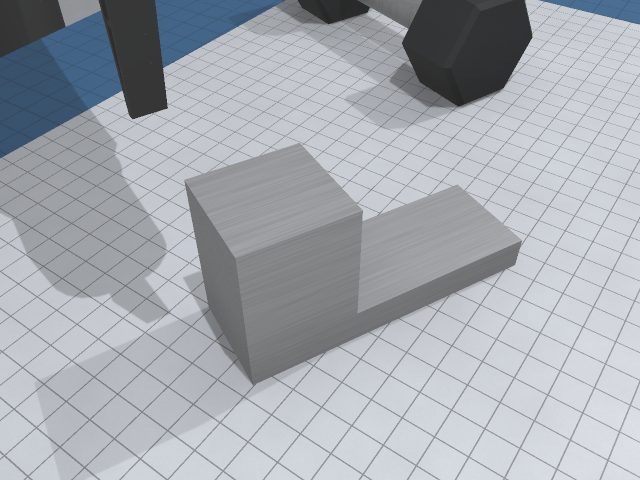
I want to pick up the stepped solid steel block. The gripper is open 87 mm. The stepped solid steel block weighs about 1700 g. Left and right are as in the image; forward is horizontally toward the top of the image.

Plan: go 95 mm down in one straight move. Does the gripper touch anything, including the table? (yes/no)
no
